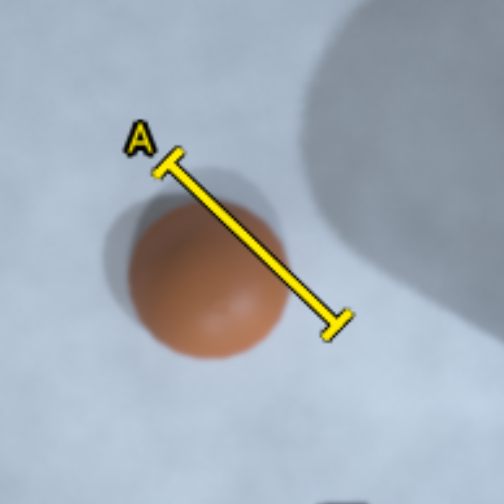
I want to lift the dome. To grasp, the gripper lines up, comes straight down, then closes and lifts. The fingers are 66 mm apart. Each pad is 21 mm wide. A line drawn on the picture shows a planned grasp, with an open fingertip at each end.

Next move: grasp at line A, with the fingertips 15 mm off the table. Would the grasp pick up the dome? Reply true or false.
false
